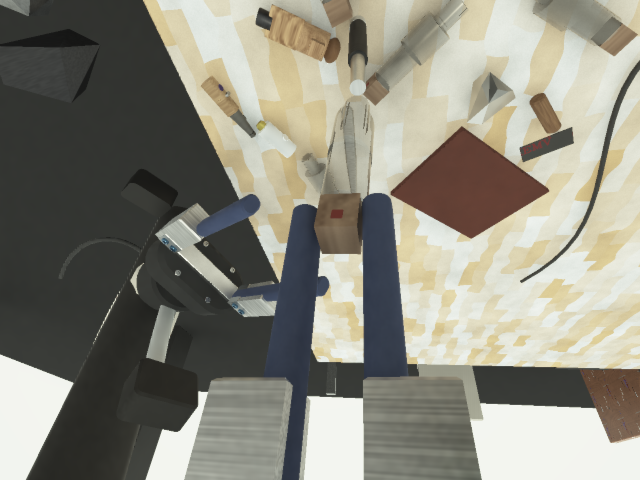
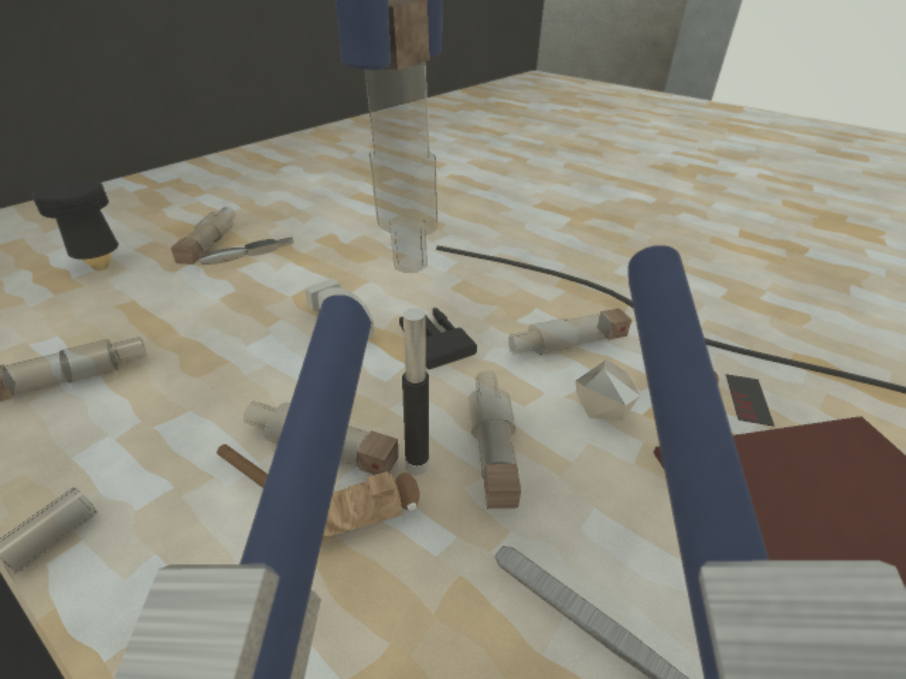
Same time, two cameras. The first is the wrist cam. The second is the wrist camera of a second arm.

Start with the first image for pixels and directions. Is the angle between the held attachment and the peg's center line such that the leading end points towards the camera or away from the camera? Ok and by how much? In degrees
Towards, 1°

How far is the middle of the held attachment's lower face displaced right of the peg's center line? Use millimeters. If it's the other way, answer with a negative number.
0

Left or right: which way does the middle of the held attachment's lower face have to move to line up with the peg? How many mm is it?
0 mm

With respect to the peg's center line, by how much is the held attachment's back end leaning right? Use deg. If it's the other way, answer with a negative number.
-4

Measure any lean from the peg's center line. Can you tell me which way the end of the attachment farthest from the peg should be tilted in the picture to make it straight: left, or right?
Right

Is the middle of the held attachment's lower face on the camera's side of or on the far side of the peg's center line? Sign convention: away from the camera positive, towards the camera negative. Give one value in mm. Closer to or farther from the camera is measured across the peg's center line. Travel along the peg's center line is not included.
-1

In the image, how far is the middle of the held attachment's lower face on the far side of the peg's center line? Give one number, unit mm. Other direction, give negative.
-1

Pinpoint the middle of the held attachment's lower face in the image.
x=357, y=107

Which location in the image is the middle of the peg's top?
x=357, y=87

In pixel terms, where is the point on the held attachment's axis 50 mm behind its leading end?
x=347, y=172

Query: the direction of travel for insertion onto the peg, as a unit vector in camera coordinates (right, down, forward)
[0.08, -0.78, 0.63]

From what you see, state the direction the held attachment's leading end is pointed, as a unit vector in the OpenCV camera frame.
[0.14, -0.78, 0.61]

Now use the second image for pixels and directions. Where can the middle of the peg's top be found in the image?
x=414, y=314

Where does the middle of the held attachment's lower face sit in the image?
x=410, y=264

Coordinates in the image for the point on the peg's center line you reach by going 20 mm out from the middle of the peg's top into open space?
x=413, y=271

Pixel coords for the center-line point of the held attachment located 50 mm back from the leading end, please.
x=400, y=131

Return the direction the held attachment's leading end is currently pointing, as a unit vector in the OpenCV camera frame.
[0.01, 0.76, 0.65]

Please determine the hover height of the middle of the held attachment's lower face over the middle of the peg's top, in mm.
23 mm

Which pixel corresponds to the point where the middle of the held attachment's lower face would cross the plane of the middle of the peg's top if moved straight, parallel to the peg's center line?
x=411, y=313

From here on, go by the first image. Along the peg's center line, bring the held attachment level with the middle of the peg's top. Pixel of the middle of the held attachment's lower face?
x=357, y=85

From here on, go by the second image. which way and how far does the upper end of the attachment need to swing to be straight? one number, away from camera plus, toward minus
+3°

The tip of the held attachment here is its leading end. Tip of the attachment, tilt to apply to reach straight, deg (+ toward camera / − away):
3°
